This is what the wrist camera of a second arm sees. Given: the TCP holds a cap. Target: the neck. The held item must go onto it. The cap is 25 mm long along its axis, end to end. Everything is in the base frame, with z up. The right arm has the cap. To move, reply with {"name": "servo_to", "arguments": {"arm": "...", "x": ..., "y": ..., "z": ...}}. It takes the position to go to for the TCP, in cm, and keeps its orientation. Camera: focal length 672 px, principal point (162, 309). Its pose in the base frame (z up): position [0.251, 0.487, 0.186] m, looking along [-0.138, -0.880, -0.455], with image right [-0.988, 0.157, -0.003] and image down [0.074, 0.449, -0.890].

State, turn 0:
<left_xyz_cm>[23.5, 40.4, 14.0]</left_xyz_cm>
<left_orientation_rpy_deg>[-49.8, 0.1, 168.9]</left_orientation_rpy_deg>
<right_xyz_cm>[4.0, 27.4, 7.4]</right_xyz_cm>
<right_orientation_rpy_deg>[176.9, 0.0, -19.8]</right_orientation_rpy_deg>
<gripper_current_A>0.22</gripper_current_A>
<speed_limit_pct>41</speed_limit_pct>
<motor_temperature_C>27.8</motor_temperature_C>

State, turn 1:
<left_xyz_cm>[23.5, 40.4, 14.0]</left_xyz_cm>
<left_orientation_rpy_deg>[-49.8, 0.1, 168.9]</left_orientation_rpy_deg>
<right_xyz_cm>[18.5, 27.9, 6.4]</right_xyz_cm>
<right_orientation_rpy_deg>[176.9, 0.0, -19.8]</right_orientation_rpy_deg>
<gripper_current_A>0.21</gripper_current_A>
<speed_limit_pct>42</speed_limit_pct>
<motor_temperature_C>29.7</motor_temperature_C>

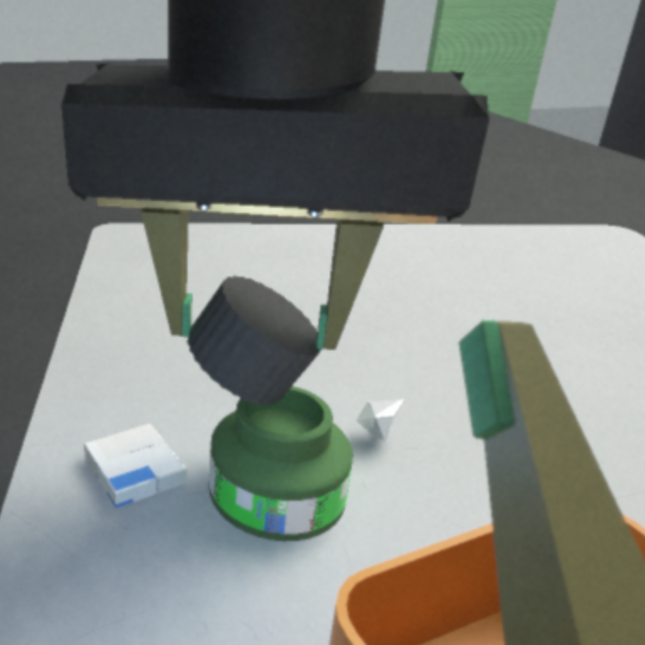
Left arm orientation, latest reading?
[-49.8, 0.1, 168.9]

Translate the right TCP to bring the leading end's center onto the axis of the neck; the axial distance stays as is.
{"name": "servo_to", "arguments": {"arm": "right", "x": 16.9, "y": 29.3, "z": 6.4}}

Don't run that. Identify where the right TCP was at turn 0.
[4.0, 27.4, 7.4]

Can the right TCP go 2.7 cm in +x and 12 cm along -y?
{"name": "servo_to", "arguments": {"arm": "right", "x": 21.2, "y": 15.9, "z": 6.4}}
